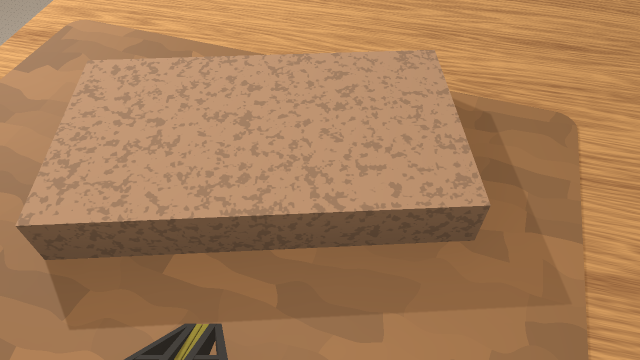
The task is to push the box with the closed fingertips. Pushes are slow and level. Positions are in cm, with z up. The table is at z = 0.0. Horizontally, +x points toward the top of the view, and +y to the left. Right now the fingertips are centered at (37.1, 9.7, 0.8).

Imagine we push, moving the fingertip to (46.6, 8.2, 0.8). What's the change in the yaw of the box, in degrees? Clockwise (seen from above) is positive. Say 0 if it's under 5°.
0

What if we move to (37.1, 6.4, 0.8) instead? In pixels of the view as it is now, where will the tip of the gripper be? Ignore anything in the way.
(307, 330)

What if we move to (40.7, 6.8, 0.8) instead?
(298, 234)
